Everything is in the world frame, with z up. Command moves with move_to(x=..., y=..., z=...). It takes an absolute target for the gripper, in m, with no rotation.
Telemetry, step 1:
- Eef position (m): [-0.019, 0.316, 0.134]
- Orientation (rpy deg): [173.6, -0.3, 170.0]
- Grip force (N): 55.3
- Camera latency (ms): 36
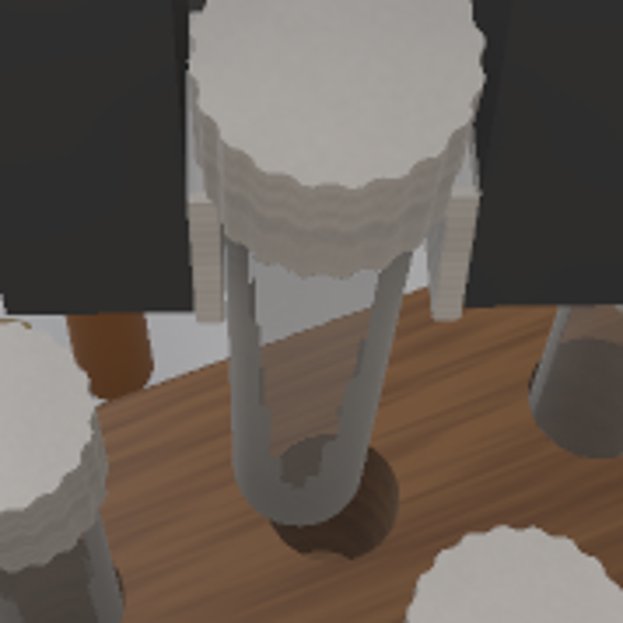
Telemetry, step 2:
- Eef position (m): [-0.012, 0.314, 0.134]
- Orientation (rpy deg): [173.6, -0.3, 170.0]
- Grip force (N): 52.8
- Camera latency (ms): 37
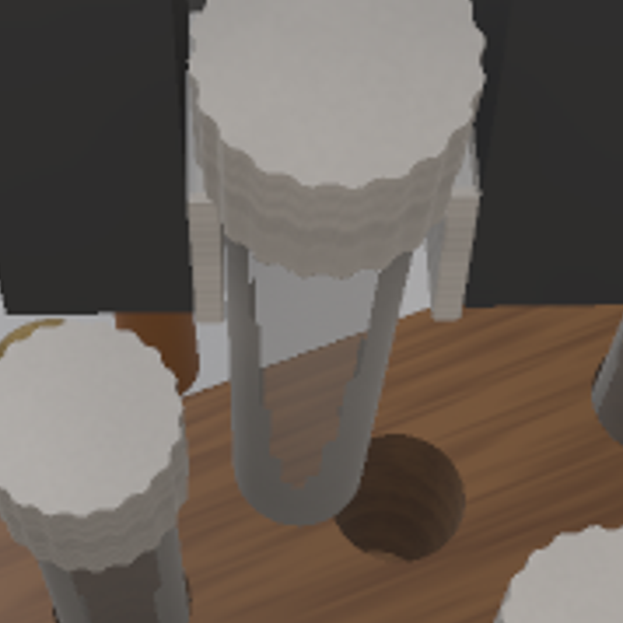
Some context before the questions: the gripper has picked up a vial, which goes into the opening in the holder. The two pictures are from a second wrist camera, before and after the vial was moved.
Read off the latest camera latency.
37 ms

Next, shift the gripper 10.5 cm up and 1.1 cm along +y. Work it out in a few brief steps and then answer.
Now at [-0.012, 0.314, 0.134]
Move by [0.000, 0.011, 0.105]
x: -0.012 + 0.000 = -0.012
y: 0.314 + 0.011 = 0.325
z: 0.134 + 0.105 = 0.239
So: move_to(x=-0.012, y=0.325, z=0.239)
